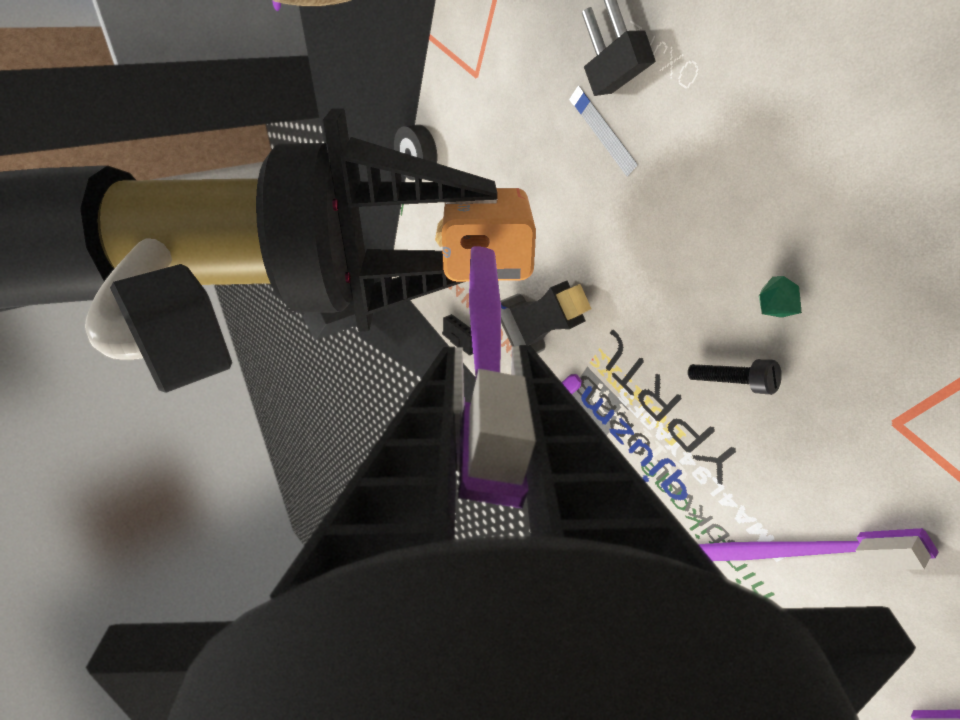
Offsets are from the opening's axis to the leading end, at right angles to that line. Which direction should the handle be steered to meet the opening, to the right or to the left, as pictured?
It should be steered to the left.

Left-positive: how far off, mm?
-3 mm

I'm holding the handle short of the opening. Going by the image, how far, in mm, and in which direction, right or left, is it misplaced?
3 mm, right

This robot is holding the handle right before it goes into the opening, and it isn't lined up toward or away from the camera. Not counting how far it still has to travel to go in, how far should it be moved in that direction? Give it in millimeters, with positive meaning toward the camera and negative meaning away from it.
+3 mm

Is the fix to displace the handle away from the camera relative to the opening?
No

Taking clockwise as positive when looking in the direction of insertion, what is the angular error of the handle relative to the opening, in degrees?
12°

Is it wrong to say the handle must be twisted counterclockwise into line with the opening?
No

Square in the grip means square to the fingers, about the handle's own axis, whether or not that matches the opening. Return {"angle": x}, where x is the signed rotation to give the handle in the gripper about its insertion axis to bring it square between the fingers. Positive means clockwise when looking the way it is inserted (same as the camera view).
{"angle": -12}

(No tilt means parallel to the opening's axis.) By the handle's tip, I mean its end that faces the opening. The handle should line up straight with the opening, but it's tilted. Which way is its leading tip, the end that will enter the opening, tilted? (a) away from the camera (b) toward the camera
a

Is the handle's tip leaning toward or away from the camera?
It's leaning away from the camera.

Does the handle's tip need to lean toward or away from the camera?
It needs to lean toward the camera.
